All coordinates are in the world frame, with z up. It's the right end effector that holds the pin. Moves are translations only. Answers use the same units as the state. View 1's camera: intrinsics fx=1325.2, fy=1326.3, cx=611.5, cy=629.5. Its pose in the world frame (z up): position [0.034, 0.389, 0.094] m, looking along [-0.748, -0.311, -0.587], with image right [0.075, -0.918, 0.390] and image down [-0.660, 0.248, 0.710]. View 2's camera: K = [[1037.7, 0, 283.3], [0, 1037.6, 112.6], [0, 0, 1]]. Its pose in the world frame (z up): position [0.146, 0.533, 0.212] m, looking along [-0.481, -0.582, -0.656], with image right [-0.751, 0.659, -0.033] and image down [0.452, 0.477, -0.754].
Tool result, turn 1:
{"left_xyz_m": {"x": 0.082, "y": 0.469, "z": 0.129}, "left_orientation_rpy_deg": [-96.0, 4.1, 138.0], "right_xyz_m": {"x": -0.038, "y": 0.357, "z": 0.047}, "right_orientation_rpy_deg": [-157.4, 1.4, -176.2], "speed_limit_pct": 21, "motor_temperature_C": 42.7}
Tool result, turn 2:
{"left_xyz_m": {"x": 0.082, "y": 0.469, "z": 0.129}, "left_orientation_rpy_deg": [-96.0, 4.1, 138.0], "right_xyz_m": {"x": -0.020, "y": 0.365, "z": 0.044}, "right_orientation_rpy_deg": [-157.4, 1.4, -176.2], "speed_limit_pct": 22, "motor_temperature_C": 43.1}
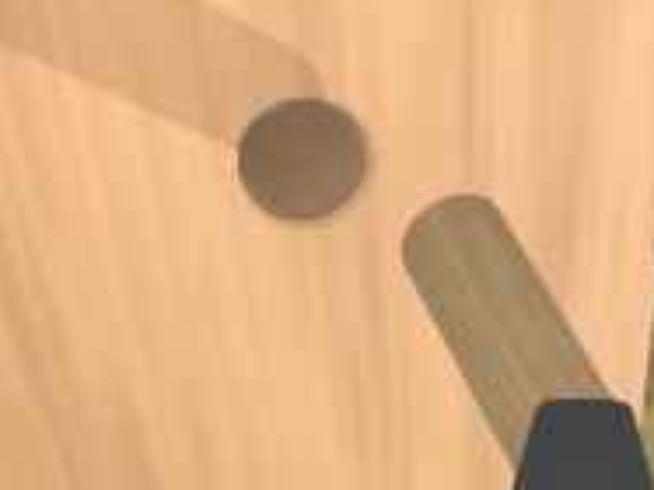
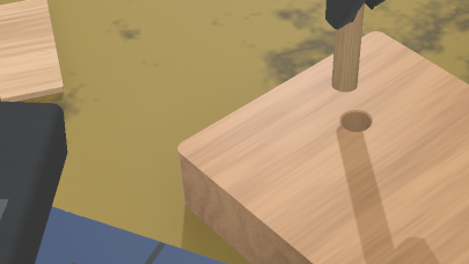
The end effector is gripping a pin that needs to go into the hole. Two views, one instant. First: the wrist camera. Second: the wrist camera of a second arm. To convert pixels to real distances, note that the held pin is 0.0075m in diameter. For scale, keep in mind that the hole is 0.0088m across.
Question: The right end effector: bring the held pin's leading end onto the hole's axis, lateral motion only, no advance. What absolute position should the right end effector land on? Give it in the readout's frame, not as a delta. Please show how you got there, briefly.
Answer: Now at {"x": -0.020, "y": 0.365, "z": 0.044}
Move by {"x": 0.003, "y": 0.008, "z": 0.000}
x: -0.020 + 0.003 = -0.017
y: 0.365 + 0.008 = 0.373
z: 0.044 + 0.000 = 0.044
Final answer: {"x": -0.017, "y": 0.373, "z": 0.044}
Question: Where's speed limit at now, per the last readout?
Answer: 22%
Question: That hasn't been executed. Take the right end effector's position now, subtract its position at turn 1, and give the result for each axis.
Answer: {"x": 0.018, "y": 0.008, "z": -0.003}
